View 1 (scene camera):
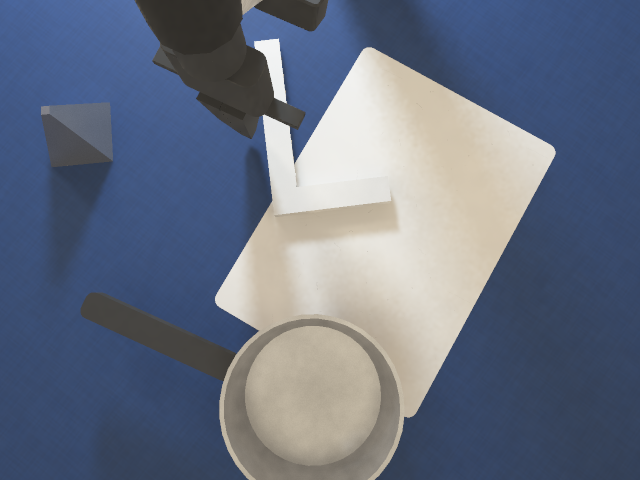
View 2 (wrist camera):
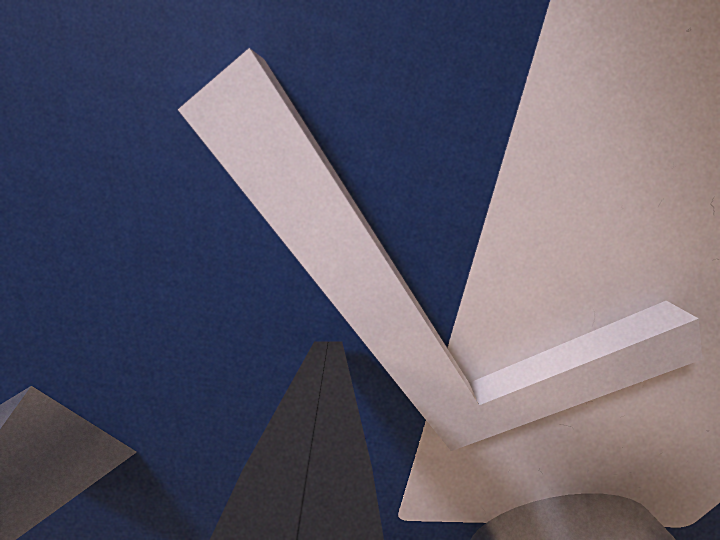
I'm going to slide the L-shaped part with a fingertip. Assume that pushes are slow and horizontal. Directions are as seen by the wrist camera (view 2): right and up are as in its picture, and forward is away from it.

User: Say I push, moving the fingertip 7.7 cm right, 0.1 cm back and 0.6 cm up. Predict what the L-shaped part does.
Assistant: It slides along with almost no turn.

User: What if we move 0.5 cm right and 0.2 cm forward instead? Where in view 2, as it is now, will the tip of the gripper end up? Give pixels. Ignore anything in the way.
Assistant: [342, 346]

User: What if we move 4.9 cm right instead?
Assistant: [454, 347]

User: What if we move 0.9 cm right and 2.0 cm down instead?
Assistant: [352, 398]

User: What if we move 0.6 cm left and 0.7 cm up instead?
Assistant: [313, 330]
